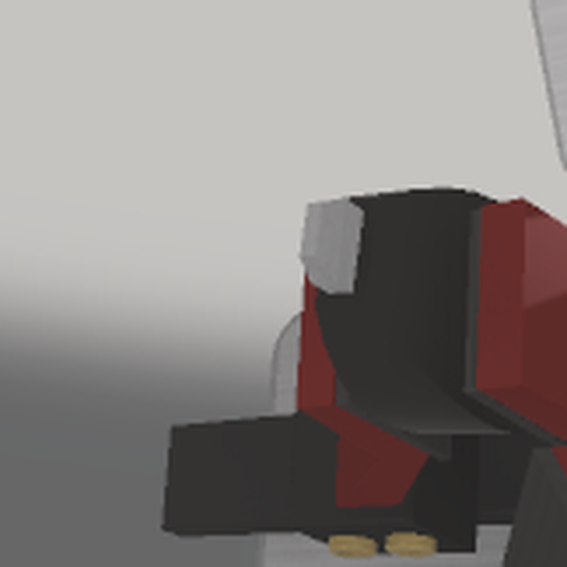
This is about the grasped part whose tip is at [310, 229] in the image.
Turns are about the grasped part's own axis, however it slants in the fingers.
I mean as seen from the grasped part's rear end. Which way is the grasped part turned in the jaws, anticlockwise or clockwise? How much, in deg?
5° anticlockwise
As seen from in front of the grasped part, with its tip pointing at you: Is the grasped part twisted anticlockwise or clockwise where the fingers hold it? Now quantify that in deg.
5° clockwise
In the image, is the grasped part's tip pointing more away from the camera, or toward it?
Toward
